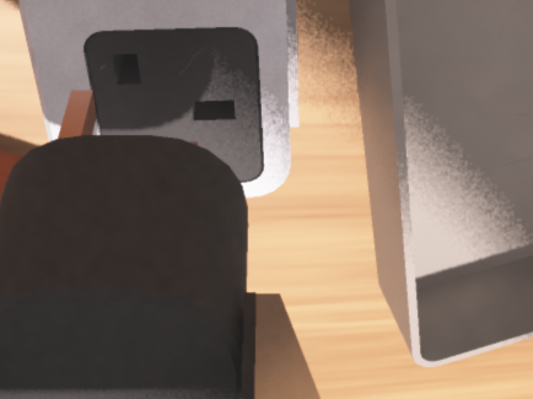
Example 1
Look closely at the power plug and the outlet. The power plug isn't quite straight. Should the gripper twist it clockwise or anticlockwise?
anticlockwise
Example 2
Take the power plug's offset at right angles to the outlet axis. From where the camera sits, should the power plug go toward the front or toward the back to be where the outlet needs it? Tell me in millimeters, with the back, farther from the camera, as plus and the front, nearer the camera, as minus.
+1.4 mm
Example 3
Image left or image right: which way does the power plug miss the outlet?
Image left
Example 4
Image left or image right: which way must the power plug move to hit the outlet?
Image right
